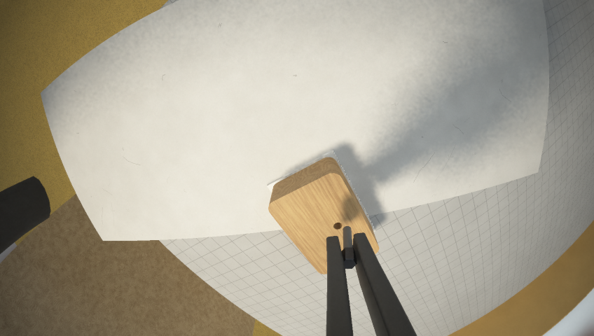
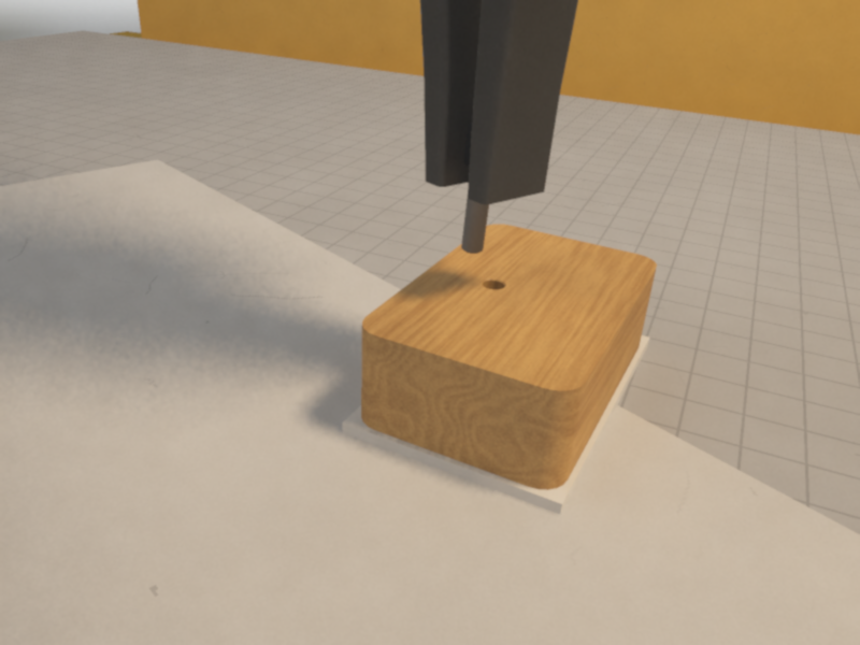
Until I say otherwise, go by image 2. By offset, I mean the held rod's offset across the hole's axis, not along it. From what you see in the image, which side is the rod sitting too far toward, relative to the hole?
The left
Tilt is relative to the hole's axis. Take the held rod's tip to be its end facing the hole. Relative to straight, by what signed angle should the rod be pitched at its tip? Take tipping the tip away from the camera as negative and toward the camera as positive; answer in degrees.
+6°
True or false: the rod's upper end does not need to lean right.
true
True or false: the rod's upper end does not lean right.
false
